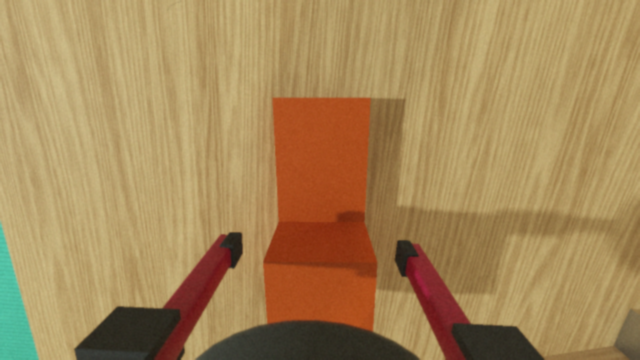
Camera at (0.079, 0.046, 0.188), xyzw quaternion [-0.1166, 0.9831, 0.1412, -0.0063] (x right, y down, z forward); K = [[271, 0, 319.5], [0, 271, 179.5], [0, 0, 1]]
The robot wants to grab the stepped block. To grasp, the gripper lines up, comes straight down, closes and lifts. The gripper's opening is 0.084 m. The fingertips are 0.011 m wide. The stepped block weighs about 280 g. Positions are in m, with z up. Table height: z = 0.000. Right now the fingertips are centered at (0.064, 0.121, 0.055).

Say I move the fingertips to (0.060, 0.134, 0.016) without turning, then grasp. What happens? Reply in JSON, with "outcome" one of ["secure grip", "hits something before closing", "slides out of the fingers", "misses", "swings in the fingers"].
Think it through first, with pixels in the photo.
Open fingertips: (261, 231) and (380, 237)
Their height above the table: 0.016 m
Way in: clear.
The fingers overlap it by 0.049 m from their tips.
Width at the pads: 0.059 m
Once gripped, the pads press on it head-on.
Weight: about 280 g
Center of mass: (321, 245), 0.003 m horizontally from the middle of where it's gripped
The pads can hold that.
Answer: {"outcome": "secure grip"}

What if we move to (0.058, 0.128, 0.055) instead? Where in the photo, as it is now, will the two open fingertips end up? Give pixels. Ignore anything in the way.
(251, 255) and (401, 262)

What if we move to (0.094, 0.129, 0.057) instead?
(185, 244) and (338, 252)

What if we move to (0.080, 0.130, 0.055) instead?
(212, 250) and (363, 258)

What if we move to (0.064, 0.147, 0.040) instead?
(243, 266) and (376, 273)
